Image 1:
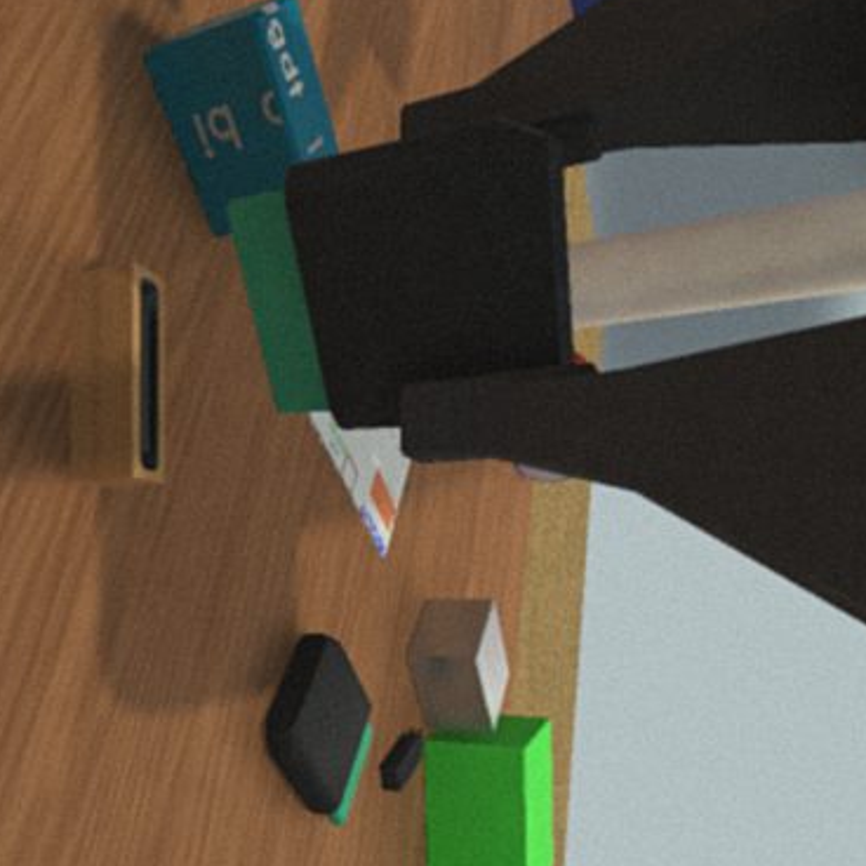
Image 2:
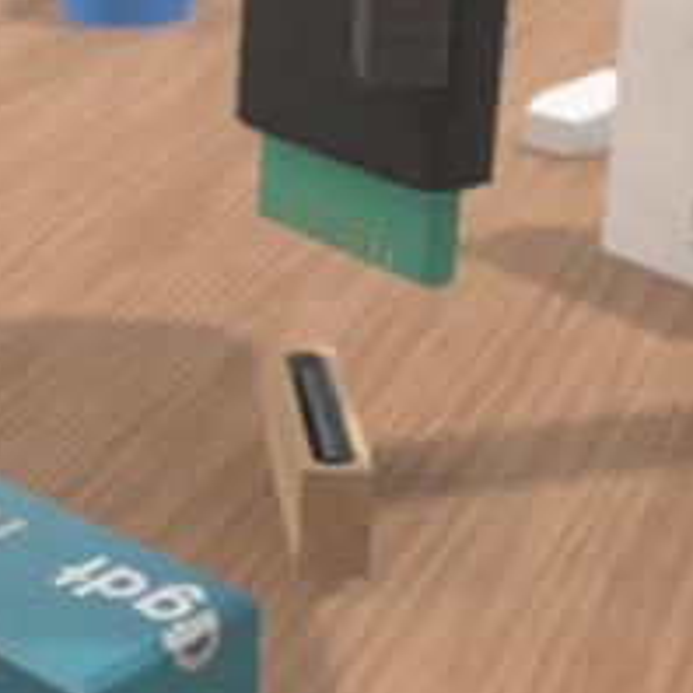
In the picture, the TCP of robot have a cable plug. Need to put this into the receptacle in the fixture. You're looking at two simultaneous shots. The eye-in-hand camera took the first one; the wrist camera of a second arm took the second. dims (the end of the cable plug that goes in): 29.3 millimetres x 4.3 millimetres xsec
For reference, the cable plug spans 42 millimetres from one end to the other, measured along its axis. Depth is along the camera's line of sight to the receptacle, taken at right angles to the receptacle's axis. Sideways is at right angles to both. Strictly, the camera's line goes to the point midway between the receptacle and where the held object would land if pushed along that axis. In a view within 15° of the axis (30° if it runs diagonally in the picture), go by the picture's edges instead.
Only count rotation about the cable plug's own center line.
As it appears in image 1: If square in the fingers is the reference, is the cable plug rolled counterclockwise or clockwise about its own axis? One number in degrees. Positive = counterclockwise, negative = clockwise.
+31.4
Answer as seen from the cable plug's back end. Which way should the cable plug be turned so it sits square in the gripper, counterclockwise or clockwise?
Clockwise
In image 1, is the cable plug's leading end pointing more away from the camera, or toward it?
Away
